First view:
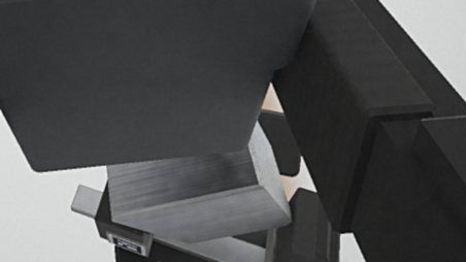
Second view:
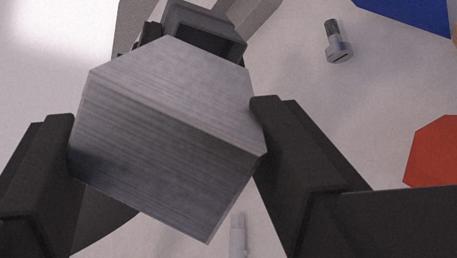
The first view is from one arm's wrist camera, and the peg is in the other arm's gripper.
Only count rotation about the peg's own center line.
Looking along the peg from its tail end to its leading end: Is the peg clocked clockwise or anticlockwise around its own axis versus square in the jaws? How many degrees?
26.5° clockwise
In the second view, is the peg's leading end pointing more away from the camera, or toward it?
Away
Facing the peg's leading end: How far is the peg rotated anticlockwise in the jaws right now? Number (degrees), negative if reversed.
26.5
